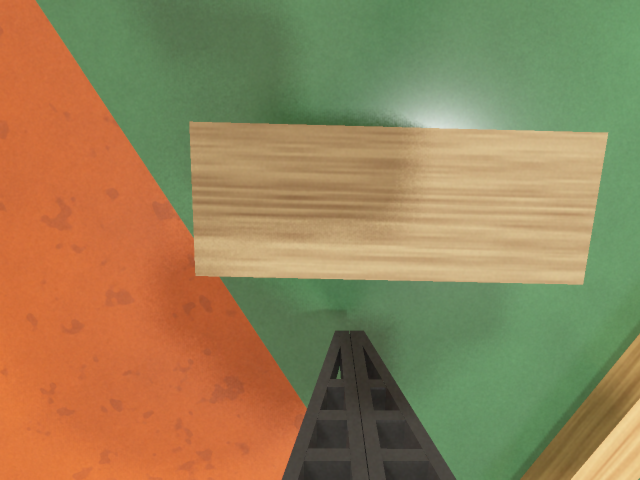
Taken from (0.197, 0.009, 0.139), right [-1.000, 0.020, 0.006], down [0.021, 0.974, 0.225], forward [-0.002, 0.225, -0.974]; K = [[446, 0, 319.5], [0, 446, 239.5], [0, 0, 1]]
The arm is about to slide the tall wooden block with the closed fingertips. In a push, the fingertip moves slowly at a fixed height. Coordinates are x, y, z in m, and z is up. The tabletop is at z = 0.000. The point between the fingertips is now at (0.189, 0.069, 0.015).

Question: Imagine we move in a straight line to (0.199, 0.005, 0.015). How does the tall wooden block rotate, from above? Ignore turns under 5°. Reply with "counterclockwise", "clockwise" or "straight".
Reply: clockwise

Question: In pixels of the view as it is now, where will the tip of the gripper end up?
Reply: (311, 123)

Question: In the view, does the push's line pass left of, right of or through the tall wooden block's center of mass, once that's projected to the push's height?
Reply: Left of it
